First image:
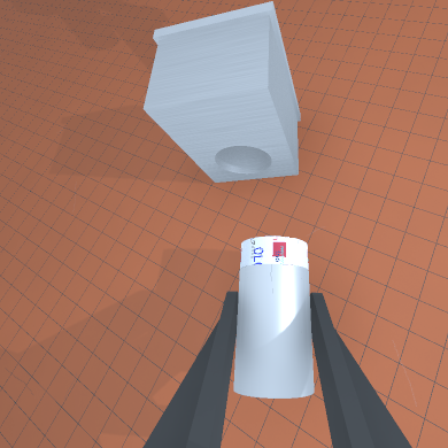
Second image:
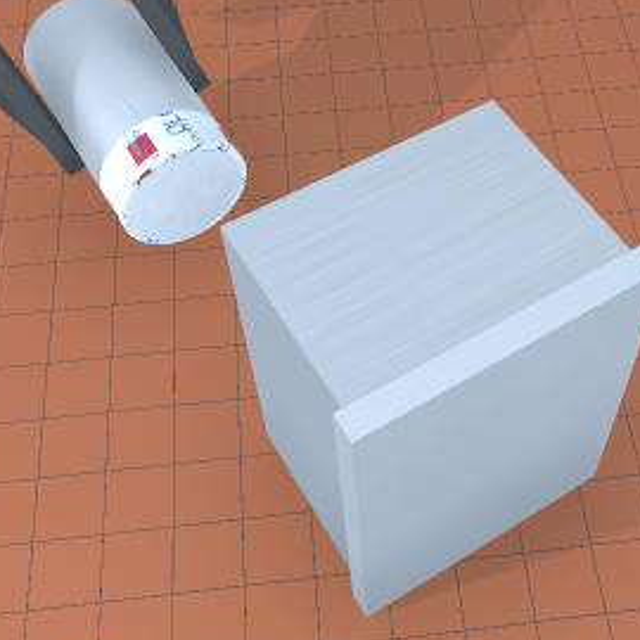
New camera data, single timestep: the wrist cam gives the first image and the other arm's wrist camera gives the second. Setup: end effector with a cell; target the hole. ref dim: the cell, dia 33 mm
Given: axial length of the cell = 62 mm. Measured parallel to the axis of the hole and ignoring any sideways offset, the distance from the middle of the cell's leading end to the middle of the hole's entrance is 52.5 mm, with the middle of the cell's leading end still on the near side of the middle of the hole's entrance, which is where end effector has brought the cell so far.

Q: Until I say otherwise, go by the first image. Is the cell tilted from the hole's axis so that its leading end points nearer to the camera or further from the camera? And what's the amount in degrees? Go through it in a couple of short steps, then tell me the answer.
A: If it were straight, the cell would be seen about 77° from end-on
It's seen about 75° from end-on
Its rear end leans 77 - 75 = 2° nearer to the camera, so its leading end points further from the camera
So: 2° further
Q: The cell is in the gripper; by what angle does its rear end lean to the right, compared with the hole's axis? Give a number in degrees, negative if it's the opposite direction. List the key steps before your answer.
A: Leading end at (274, 245)
50 mm back along its center line: (273, 360)
If it were straight, that would be at (273, 359)
The difference has a component of 0.3 px to the right
At about 2.33 px/mm, that's 0.3 / 2.33 = 0.1 mm
Its rear end leans asin(0.1 / 50) = 0° that way
So: 0
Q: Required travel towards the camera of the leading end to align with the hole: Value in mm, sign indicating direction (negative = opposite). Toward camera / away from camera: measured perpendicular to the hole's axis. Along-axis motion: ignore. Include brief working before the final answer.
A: The first image: leading end at (274, 245), hole at (243, 161)
The second image: leading end at (186, 196), hole at (370, 323)
Let g be the gap along the axis, d the offset away from the first image's camera, and s the offset to the right in the first image
s ≈ 18.2 mm
In the first image it looks 40.8 mm out along the axis: 0.88 g + 0.48 d - 0.03 s = 40.8
In the second image it looks 51.0 mm out along the axis: 0.88 g - 0.47 d = 51.0
Solving: g = 52.5 mm, d = -10.2 mm
So: -10.2
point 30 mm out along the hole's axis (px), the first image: (240, 208)
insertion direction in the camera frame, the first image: [0.02, -0.91, 0.40]
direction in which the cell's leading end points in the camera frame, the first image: [0.02, -0.90, 0.43]
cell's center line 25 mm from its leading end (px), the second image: (142, 130)
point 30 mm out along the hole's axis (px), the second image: (306, 234)
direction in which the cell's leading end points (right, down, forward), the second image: [0.55, 0.71, -0.44]
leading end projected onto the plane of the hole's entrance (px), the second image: (290, 354)
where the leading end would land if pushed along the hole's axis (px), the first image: (274, 153)
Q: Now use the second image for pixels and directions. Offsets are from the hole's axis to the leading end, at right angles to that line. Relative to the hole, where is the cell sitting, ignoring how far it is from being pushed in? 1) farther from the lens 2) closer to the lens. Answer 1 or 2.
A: 2
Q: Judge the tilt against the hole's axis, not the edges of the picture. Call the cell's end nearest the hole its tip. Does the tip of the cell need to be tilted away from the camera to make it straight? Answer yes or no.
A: no
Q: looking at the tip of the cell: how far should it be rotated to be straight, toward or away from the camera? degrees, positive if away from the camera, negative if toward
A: -2°
